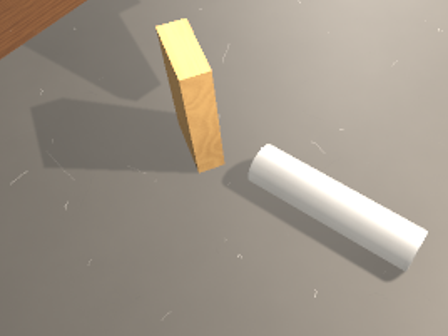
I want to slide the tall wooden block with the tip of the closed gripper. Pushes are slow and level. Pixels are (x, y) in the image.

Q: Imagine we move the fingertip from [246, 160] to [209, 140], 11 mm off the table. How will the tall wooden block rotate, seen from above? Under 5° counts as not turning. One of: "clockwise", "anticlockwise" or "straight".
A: clockwise
